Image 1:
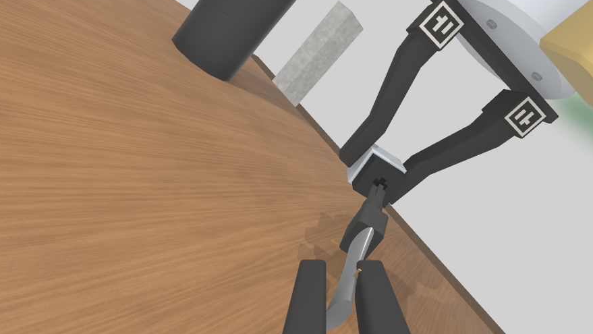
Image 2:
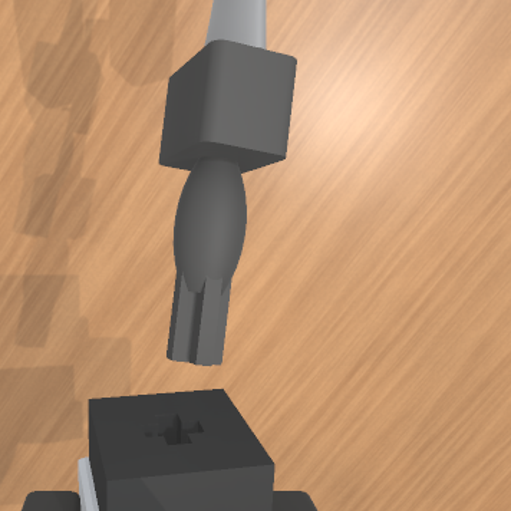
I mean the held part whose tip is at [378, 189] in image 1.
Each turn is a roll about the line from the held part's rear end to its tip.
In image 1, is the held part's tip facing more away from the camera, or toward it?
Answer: away
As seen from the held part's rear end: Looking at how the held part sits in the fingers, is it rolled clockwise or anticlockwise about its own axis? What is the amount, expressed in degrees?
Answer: clockwise, 24.9 degrees
